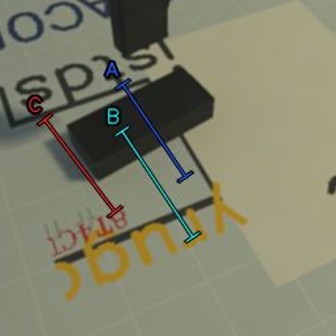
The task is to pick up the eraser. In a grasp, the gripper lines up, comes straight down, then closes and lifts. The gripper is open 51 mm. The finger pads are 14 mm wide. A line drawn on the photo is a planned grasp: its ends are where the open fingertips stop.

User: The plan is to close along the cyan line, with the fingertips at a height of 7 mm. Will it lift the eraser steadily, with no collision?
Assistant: No
